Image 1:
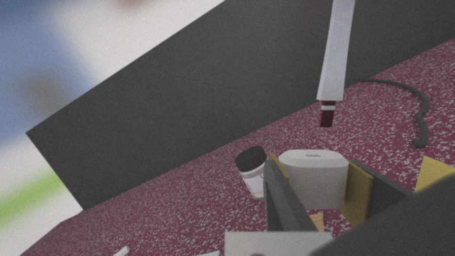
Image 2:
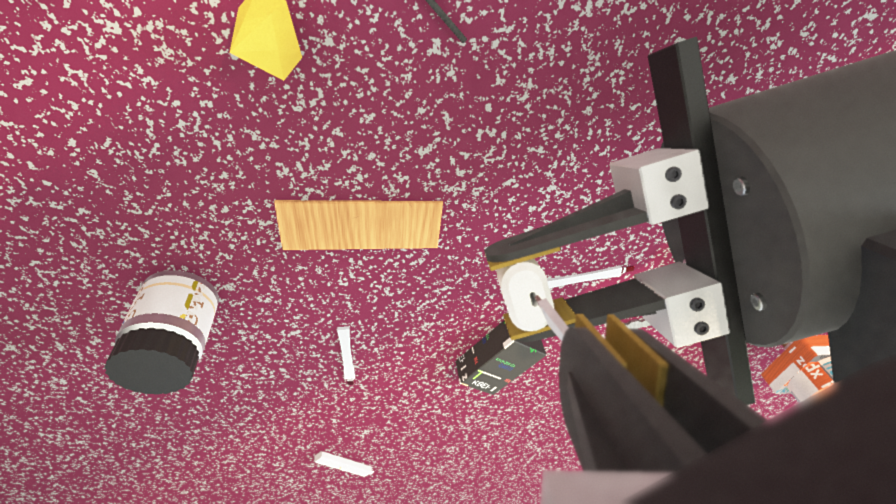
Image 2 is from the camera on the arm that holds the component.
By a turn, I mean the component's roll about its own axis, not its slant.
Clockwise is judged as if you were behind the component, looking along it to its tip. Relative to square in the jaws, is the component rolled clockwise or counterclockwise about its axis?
Counterclockwise
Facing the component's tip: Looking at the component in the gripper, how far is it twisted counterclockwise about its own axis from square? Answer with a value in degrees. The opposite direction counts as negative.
-27
